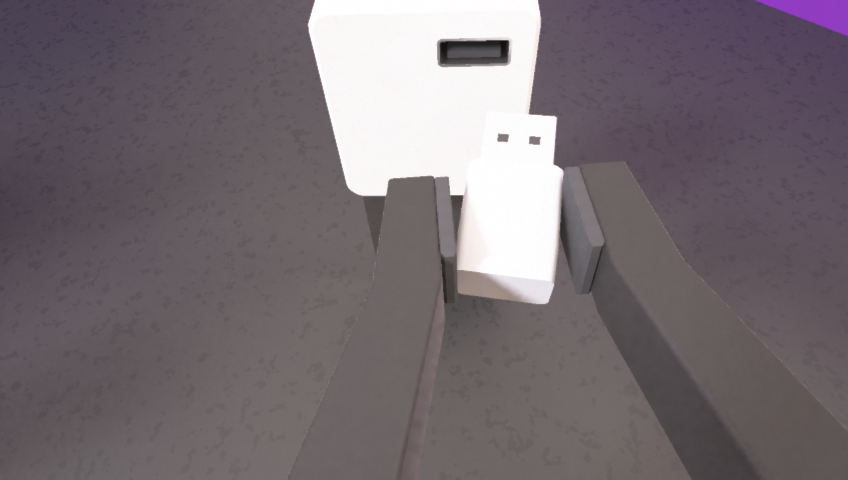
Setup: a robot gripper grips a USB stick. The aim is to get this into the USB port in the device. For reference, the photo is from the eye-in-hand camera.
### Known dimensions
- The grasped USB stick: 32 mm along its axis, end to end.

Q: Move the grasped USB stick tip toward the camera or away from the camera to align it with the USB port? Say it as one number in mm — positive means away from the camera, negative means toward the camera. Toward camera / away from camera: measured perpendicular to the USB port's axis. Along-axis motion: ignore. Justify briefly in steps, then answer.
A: Tip at [520, 121], USB port at [474, 52]
Gap along the axis ≈ 11.3 mm
Pushed straight in, it lands at [516, 81]
Its miss has a component of 34.0 px away from the camera
Scale that way ≈ 4.59 px/mm
Offset = 34.0 / 4.59 = 7.4 mm
So: -7.4

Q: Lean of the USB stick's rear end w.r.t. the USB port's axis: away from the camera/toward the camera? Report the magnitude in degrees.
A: away, 8 degrees

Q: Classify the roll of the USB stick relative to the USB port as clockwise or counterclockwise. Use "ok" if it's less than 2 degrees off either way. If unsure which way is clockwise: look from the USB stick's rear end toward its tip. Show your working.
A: Across its tip, its midline runs from [486, 119] to [555, 124]
Matched to the USB port, that would run from [486, 118] to [555, 124]
So it's rolled about 1° counterclockwise
So: ok

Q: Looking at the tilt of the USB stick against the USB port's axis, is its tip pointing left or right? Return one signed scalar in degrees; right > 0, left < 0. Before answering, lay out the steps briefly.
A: Tip at [520, 121]
30 mm back along its center line: [503, 275]
If it were straight, that would be at [535, 262]
The difference has a component of 33.0 px left
At about 6.89 px/mm, that's 33.0 / 6.89 = 4.8 mm
Its rear end leans asin(4.8 / 30) = 9° that way, so its tip points right
So: 9
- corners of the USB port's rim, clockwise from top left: [439, 41], [509, 39], [507, 63], [440, 64]
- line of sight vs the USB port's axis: 34 degrees
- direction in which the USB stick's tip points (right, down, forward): [0.17, -0.88, 0.45]
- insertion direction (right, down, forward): [0.04, -0.80, 0.59]
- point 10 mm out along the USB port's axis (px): [475, 87]
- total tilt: 12 degrees
